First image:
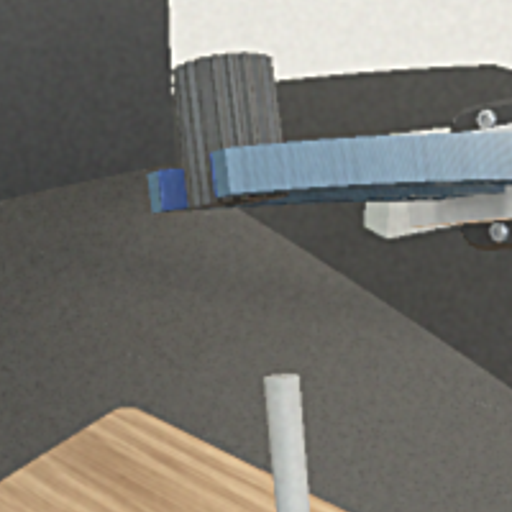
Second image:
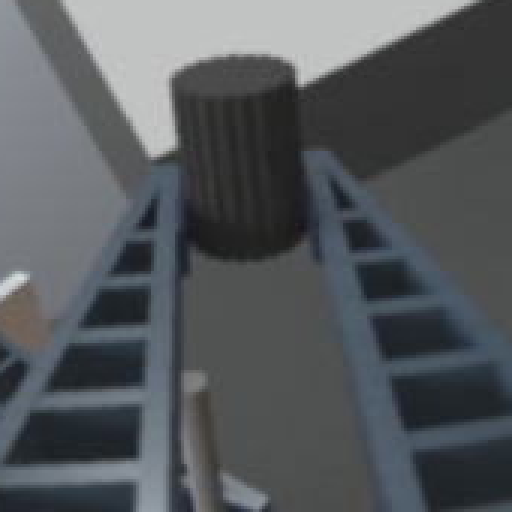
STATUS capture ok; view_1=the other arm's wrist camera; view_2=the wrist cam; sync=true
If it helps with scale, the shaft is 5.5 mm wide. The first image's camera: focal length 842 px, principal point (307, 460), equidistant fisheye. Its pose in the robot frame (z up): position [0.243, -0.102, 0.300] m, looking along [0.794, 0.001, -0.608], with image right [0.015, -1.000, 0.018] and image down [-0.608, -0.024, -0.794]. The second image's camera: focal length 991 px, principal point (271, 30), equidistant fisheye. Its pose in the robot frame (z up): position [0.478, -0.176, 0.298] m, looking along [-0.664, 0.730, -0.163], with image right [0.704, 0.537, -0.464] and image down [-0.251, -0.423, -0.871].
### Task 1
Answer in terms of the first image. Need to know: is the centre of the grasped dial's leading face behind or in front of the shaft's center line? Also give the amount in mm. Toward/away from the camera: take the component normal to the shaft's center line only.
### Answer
behind, 11 mm
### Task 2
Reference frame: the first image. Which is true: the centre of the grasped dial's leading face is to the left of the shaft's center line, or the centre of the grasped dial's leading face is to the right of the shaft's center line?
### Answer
left
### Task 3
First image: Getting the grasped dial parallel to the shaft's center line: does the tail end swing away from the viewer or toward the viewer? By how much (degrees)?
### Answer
away, 2°
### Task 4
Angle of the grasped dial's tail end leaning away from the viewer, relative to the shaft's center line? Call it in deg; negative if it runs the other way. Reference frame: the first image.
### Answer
-2
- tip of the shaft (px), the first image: (281, 376)
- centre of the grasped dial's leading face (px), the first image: (238, 202)
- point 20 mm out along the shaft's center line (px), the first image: (270, 248)
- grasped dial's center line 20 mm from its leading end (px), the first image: (224, 86)
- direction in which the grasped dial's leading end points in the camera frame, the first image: [0.12, 0.96, 0.25]
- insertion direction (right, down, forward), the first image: [0.08, 0.97, 0.22]
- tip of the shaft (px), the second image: (189, 382)
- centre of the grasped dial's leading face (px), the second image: (248, 232)
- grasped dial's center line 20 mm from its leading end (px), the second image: (235, 102)
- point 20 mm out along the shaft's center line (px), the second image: (173, 280)
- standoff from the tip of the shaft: 29 mm
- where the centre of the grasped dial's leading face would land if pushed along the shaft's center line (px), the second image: (264, 385)
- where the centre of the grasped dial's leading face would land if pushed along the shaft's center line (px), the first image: (253, 370)
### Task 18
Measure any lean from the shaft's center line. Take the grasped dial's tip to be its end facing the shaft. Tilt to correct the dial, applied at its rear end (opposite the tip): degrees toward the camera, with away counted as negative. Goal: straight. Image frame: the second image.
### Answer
3°
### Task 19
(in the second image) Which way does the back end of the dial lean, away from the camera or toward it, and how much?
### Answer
Away from the camera, 3 degrees.
